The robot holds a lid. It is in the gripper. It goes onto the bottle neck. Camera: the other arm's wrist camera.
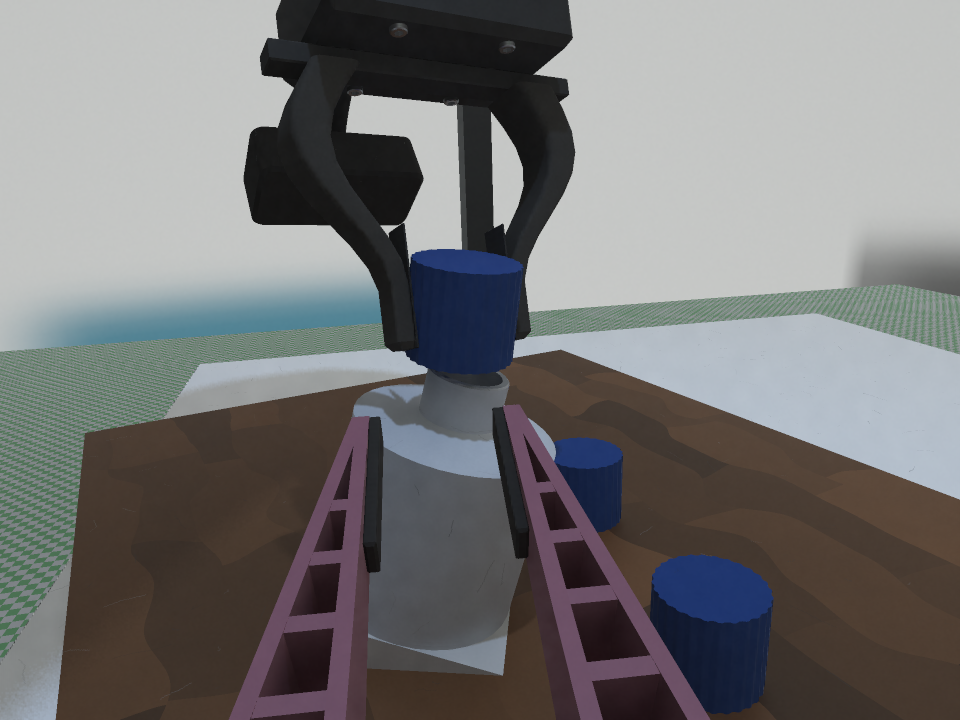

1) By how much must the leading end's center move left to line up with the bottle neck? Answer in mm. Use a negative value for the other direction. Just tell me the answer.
-5
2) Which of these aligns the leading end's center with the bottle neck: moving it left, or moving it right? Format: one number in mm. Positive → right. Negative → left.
+5
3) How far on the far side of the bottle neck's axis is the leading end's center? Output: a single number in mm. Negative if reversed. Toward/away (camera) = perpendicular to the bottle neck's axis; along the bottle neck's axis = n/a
-3
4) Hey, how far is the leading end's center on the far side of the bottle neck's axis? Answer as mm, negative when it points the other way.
-3
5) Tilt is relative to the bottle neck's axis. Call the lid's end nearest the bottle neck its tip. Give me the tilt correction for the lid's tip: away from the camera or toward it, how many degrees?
Toward the camera, 3°
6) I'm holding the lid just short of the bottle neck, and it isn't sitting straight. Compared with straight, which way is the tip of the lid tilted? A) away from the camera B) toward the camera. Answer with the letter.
A
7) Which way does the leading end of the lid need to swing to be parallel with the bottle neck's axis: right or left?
Left
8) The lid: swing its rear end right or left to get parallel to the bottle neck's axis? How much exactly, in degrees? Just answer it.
Right, 8°
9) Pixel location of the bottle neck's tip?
(469, 372)
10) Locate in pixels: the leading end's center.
(458, 354)
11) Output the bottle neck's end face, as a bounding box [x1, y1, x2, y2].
[430, 357, 508, 388]
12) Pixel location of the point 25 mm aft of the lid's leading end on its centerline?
(466, 273)
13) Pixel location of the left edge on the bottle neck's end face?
(431, 362)
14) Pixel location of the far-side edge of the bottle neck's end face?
(472, 360)
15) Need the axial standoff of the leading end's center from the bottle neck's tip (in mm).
6 mm
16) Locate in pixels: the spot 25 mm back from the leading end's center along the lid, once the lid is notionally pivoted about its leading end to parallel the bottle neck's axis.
(478, 274)
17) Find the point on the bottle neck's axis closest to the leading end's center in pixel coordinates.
(474, 354)
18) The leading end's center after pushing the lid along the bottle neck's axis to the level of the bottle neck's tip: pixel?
(454, 372)
